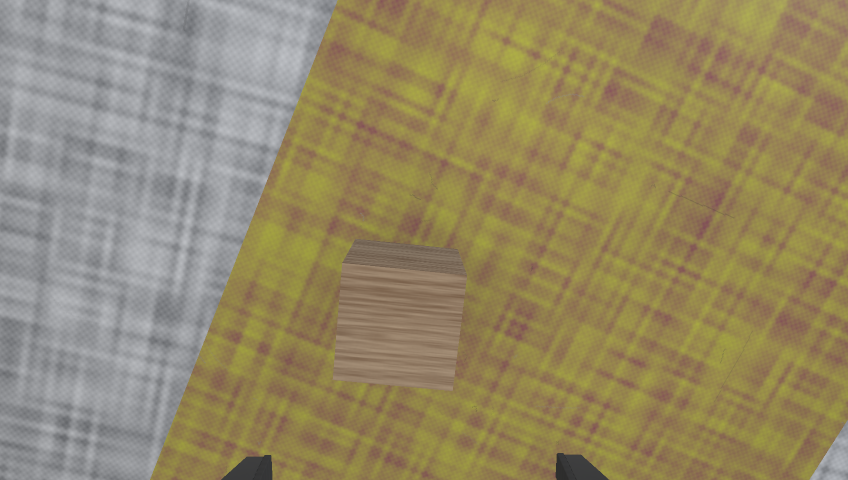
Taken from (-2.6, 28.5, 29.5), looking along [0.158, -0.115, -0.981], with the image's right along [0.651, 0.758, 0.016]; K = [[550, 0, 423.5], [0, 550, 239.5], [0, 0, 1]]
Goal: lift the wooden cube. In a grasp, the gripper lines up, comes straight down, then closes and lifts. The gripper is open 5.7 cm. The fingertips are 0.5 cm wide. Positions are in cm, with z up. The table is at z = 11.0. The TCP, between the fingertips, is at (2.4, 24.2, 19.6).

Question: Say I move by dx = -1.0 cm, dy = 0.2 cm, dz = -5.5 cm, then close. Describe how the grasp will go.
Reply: It's held firmly, and lifts cleanly.

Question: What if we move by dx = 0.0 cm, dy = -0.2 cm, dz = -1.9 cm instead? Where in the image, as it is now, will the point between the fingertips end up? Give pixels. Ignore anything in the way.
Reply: (407, 422)

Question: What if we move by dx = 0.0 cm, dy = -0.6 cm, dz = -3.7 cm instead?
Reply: (397, 398)
